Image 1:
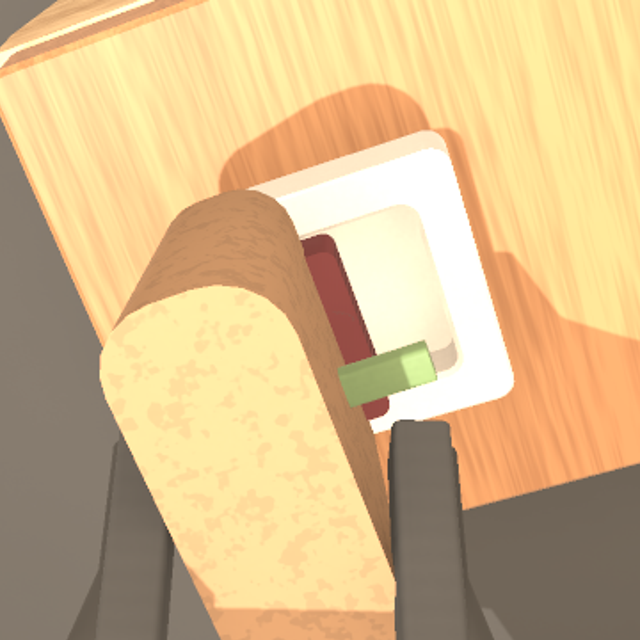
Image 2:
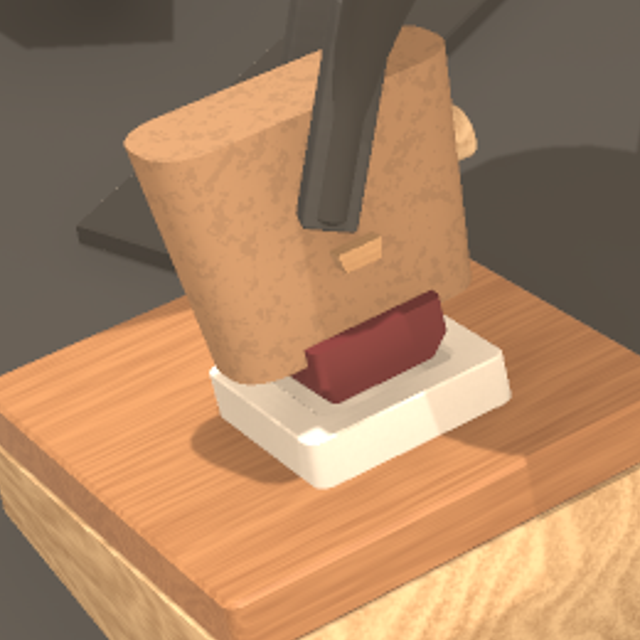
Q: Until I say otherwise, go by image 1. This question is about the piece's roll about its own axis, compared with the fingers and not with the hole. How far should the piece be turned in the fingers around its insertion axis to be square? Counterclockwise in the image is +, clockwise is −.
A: -20.9°

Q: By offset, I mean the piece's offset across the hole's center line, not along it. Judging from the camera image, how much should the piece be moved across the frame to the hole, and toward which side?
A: 9.6 mm toward the right

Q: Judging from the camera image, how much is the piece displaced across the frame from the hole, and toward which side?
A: 9.6 mm toward the left

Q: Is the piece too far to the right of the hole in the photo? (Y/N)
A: N
